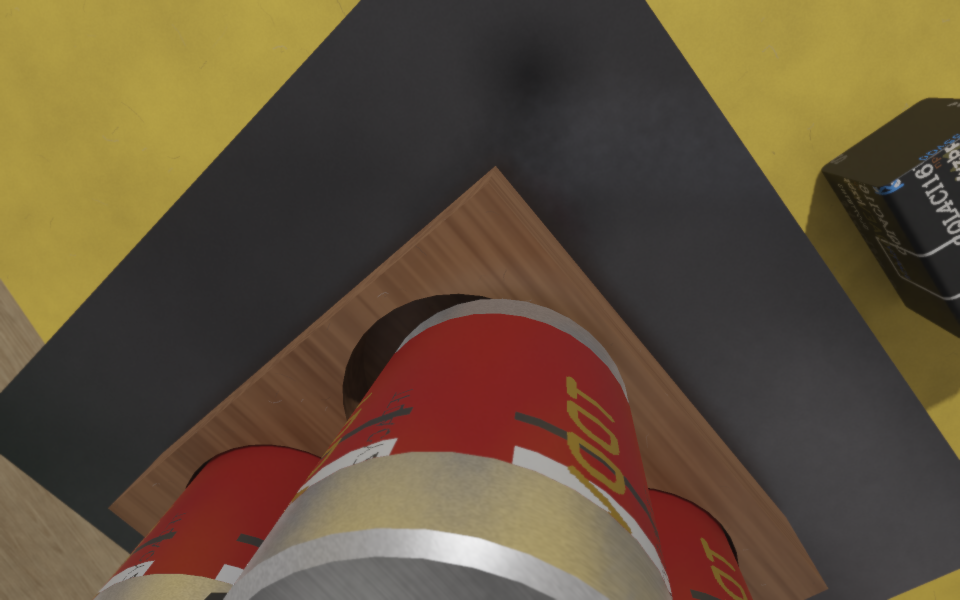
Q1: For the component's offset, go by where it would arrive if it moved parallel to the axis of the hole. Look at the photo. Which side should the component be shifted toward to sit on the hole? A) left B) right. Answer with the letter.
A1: A
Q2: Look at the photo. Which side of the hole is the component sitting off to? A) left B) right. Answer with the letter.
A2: B
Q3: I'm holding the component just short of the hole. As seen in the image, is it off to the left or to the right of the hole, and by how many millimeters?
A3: To the right, 11.1 mm
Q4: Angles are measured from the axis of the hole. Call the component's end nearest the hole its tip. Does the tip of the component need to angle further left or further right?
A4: Further left
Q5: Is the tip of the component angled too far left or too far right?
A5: Too far right
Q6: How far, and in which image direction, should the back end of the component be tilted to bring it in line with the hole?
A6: 4° to the right
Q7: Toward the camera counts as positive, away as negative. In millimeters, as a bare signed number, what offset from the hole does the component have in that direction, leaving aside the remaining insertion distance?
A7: 3.6
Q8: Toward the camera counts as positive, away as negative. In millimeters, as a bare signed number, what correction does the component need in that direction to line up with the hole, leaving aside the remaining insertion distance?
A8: -3.6
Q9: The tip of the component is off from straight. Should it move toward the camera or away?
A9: toward
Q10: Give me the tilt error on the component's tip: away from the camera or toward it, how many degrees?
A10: Away from the camera, 2°
